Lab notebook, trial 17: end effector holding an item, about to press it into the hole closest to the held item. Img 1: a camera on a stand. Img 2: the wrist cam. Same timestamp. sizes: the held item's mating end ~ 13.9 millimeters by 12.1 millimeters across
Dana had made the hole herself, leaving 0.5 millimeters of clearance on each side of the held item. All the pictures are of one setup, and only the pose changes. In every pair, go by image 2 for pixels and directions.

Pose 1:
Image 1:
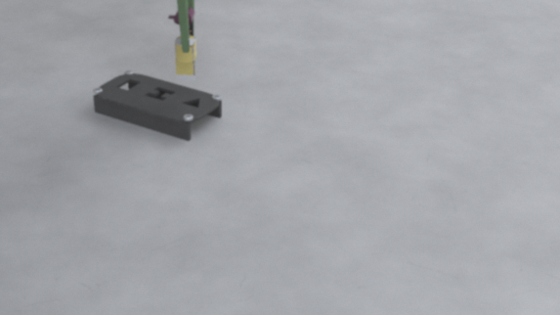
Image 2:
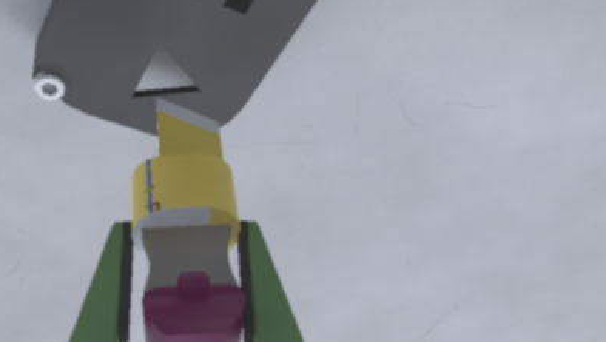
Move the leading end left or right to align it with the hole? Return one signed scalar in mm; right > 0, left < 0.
-2.1
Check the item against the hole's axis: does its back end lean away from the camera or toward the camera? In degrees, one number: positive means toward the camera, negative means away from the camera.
0
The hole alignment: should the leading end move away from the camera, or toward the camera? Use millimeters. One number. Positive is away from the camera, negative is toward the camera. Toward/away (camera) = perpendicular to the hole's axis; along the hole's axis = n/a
+4.1
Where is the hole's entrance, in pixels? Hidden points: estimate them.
(164, 78)

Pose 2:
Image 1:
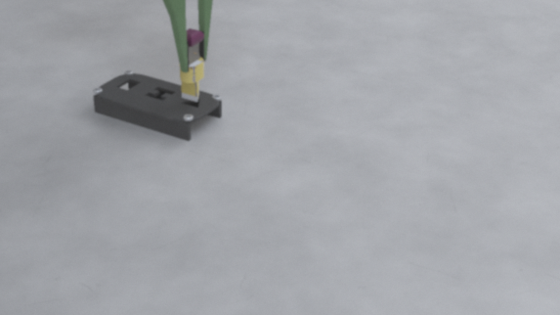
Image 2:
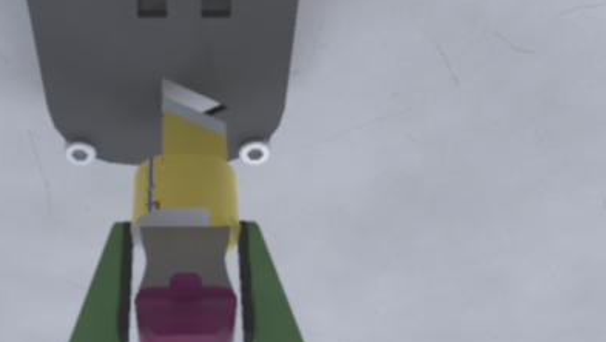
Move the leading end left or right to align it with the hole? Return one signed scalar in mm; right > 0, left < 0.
0.0
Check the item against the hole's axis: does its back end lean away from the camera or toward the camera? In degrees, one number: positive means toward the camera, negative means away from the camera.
0
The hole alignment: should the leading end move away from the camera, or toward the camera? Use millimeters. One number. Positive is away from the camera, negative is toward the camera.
0.0
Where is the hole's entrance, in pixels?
(184, 108)

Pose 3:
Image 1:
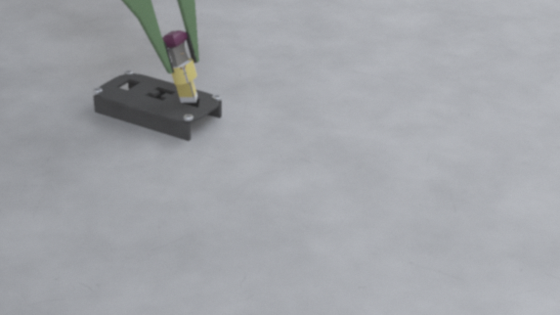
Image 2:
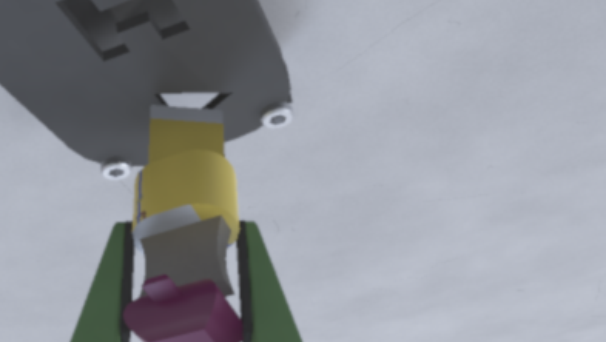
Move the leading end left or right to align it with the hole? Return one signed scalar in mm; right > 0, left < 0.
+1.6
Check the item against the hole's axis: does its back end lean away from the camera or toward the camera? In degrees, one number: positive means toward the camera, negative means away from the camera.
+14
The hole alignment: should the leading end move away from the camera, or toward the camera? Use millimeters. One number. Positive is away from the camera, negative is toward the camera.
-0.5
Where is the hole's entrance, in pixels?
(190, 107)
